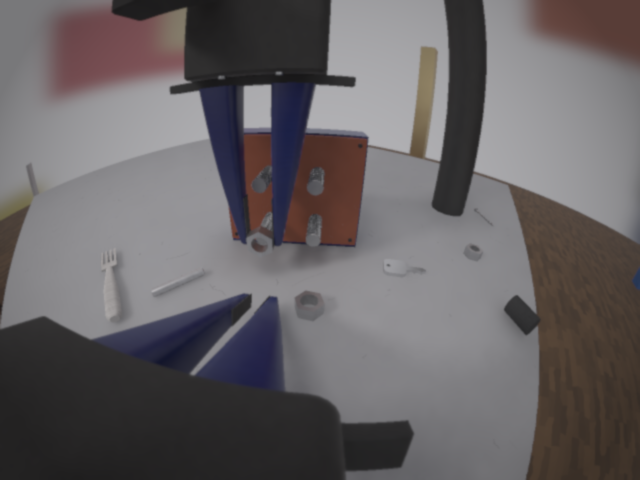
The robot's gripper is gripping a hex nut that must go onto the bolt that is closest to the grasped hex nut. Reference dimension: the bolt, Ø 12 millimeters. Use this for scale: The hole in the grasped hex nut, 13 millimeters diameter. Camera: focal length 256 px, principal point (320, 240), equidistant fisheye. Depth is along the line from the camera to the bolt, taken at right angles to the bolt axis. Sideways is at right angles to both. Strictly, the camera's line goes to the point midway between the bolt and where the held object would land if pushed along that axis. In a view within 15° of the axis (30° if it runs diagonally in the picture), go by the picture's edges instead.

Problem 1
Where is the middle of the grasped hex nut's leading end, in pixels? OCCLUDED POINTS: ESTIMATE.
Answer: (262, 238)
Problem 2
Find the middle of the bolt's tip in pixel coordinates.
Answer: (262, 237)
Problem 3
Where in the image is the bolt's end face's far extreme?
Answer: (259, 243)
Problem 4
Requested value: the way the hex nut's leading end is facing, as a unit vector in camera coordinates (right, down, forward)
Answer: [0.03, -0.51, 0.86]
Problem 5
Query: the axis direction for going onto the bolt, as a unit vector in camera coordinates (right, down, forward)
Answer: [0.03, -0.51, 0.86]
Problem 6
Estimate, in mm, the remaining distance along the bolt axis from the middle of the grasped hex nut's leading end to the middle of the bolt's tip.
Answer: 8.4 mm
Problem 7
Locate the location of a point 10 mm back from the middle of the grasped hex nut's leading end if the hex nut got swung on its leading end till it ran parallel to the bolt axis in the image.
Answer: (259, 245)
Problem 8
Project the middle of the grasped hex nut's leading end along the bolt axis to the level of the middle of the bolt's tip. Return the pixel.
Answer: (264, 232)
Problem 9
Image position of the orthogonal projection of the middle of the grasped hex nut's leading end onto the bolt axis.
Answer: (259, 243)
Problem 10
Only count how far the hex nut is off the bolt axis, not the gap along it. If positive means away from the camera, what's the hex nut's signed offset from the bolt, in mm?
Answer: -5.5 mm
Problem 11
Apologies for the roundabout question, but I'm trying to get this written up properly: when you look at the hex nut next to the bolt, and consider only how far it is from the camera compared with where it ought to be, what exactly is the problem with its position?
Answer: It's too close to the camera
